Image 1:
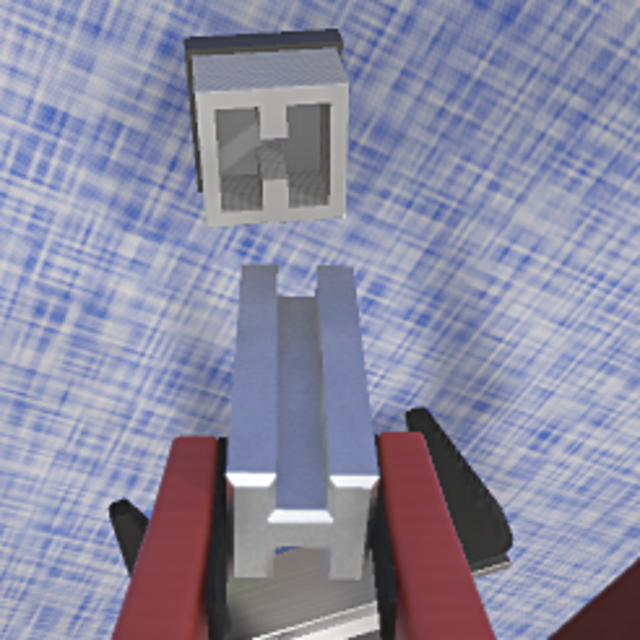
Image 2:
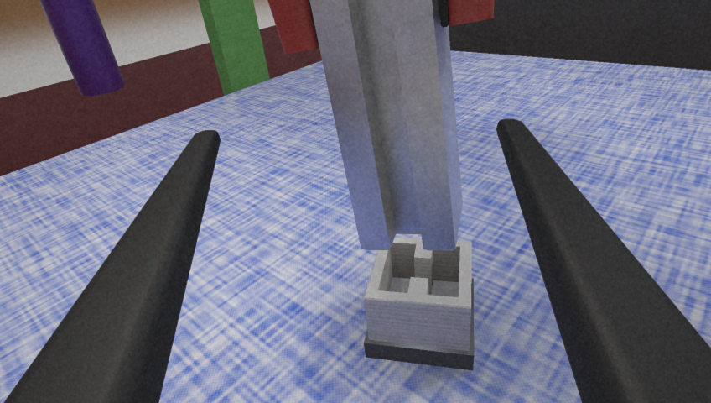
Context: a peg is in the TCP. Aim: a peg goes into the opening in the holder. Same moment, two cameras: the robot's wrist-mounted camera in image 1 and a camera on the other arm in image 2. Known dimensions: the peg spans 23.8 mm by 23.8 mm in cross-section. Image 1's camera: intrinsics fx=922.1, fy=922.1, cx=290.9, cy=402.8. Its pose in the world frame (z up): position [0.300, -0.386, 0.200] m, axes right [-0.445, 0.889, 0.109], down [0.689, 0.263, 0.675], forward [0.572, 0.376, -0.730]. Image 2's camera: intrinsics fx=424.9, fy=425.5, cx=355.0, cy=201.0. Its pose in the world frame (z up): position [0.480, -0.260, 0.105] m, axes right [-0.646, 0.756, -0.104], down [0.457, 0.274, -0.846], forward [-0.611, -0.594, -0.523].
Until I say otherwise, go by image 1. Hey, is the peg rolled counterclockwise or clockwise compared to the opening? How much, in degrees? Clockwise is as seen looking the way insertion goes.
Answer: 3 deg clockwise

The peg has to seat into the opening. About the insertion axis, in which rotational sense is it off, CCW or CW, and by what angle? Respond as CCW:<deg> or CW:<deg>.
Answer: CW:3

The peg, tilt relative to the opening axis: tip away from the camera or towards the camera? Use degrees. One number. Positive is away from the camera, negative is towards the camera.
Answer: 6

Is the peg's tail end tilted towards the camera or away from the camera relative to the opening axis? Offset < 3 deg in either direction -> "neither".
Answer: towards

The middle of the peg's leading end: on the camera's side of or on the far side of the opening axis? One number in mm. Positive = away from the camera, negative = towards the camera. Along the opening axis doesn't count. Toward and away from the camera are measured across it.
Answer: 20

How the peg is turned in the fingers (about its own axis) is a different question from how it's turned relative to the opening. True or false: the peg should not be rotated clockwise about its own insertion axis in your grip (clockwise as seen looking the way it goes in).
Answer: True

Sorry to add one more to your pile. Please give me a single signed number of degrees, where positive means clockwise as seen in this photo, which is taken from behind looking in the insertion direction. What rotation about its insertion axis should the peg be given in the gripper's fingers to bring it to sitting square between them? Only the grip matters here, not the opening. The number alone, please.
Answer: -3

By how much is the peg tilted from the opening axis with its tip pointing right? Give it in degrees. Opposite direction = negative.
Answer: 5

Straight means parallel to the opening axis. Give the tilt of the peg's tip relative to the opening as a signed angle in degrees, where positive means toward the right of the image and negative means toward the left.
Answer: +5°

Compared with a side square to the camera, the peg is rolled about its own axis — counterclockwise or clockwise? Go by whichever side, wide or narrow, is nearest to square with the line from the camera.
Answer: clockwise

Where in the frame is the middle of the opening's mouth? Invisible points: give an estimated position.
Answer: (274, 159)

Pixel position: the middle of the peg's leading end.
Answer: (295, 309)

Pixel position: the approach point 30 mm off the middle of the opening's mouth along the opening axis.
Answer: (288, 229)

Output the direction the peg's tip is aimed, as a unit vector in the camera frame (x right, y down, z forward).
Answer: [-0.01, -0.61, 0.79]

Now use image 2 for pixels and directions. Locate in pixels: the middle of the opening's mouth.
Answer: (421, 267)

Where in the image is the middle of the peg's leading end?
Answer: (415, 228)

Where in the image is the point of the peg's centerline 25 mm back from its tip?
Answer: (403, 141)

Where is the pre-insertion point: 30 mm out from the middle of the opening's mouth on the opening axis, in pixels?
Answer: (418, 193)

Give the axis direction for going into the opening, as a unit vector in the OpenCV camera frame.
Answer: [0.10, 0.85, 0.52]

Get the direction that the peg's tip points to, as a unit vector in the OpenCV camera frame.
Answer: [0.18, 0.89, 0.42]

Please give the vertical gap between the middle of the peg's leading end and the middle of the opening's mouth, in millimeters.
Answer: 31

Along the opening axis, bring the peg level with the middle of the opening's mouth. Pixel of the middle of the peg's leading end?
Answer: (418, 310)

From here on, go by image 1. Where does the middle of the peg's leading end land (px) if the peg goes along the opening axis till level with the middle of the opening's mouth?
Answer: (281, 233)

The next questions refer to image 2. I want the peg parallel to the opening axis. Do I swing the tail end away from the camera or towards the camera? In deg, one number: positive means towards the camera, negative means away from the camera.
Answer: 6
